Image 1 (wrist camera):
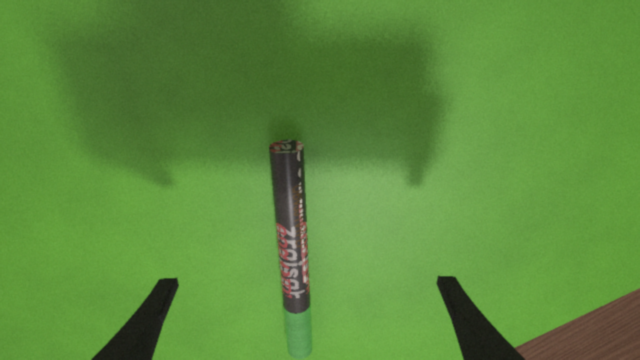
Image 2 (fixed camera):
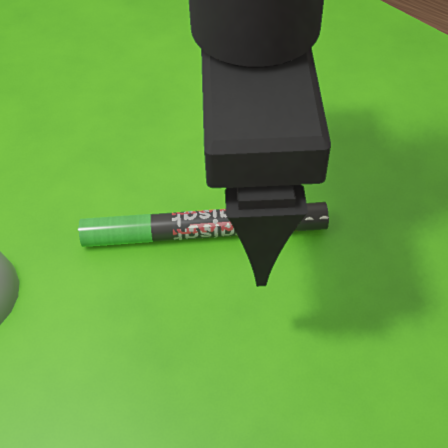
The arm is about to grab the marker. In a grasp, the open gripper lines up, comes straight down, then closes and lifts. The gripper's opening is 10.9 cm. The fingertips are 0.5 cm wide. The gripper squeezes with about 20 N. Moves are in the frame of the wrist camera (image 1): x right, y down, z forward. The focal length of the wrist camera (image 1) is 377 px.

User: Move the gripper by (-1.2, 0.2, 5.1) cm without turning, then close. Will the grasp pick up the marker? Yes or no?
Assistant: Yes

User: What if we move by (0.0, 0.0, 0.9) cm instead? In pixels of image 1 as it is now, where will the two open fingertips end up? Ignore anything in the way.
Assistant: (186, 275) and (430, 274)

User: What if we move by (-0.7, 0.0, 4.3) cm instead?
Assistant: (194, 259) and (398, 258)

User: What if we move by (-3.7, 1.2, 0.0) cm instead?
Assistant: (90, 309) and (349, 307)

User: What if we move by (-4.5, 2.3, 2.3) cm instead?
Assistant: (101, 316) and (329, 314)

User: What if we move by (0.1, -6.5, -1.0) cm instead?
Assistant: (171, 123) and (446, 124)

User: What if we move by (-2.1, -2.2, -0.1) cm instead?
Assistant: (125, 229) and (387, 228)
